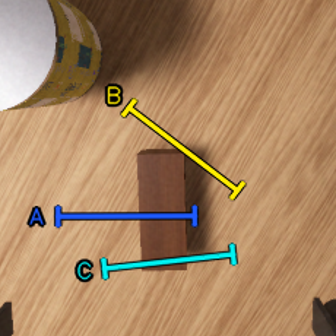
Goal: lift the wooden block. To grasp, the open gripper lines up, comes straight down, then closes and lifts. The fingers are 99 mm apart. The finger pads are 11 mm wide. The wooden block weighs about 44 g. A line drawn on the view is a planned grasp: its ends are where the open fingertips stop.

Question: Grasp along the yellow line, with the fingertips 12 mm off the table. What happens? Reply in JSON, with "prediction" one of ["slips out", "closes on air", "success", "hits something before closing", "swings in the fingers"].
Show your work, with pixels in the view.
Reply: Open fingertips: [129, 107] and [237, 190]
Way in: clear.
The fingers overlap it by 15 mm from their tips.
They meet a corner or a slope.
That's too steep for friction to hold.
Answer: {"prediction": "slips out"}
